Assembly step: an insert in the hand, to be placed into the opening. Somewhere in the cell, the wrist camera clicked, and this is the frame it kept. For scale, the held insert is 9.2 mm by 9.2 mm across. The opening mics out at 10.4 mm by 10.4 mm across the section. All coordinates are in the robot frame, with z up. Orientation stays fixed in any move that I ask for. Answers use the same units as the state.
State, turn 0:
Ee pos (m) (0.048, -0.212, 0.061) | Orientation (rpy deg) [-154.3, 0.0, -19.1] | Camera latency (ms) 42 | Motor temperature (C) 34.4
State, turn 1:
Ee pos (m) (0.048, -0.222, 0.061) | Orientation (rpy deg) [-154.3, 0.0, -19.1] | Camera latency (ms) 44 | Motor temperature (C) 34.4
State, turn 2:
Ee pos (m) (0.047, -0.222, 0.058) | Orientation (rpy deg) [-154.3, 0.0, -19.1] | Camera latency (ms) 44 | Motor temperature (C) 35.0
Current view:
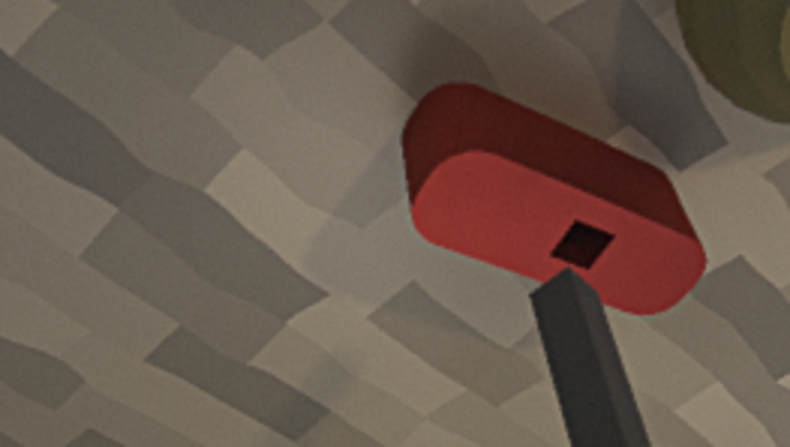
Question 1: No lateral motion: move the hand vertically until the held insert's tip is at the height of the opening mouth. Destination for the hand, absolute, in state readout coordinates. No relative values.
(0.047, -0.222, 0.035)
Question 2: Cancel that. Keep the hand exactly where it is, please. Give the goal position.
(0.047, -0.222, 0.058)
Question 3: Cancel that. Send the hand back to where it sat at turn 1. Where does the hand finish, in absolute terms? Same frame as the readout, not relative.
(0.048, -0.222, 0.061)
